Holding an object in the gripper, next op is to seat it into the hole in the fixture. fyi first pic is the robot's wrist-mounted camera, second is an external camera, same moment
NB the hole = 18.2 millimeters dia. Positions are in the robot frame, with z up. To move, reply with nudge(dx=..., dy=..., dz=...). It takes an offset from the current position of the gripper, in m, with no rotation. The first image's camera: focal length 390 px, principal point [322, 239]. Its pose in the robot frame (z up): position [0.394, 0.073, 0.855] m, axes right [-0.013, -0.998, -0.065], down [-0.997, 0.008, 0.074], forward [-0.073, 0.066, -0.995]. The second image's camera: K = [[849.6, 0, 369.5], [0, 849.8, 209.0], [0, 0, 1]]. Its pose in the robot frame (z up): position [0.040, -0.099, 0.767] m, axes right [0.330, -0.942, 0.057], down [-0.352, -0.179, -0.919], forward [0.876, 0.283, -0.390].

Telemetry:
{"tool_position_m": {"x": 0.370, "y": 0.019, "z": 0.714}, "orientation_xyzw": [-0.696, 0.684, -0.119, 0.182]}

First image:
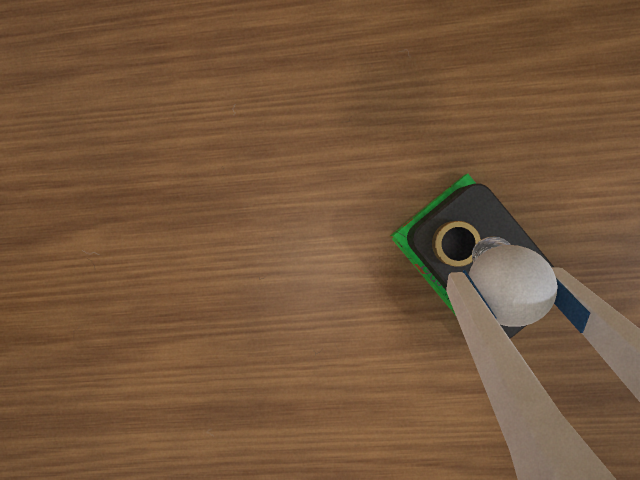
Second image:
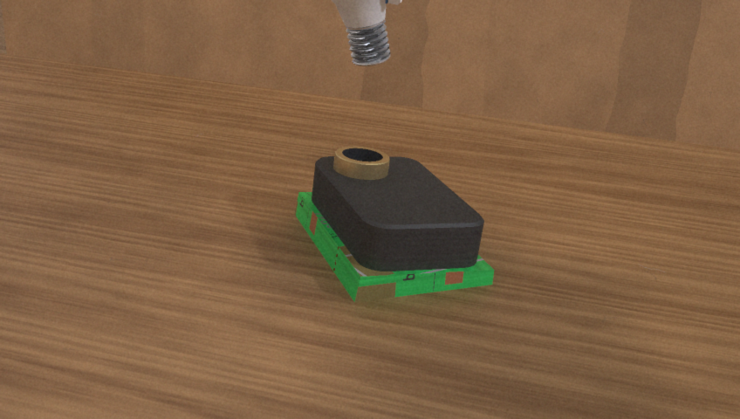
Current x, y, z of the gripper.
{"x": 0.370, "y": 0.019, "z": 0.714}
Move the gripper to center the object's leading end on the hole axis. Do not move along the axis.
nudge(dx=0.003, dy=0.000, dz=0.000)
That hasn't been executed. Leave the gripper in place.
nudge(dx=0.000, dy=0.000, dz=0.000)
